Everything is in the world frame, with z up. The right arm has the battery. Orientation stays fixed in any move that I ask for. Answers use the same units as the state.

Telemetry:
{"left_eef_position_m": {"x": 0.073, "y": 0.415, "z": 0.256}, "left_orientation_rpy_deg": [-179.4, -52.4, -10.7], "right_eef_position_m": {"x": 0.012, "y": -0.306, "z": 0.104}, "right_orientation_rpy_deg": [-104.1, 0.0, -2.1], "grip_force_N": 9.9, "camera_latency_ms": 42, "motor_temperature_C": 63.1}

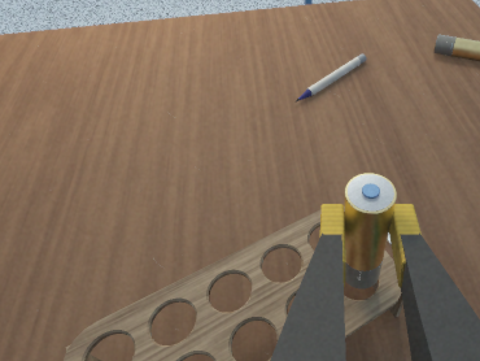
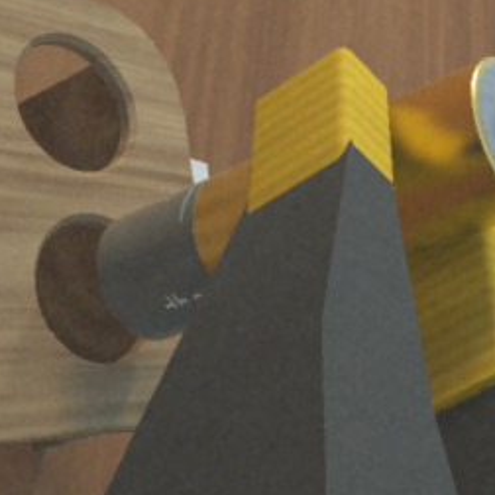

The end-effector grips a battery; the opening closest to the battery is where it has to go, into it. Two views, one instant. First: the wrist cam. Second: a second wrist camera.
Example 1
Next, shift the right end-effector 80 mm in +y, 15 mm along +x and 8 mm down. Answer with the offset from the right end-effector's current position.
{"x": 0.015, "y": 0.080, "z": -0.008}
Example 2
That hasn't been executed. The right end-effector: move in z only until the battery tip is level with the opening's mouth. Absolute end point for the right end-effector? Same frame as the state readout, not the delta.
{"x": 0.012, "y": -0.306, "z": 0.094}
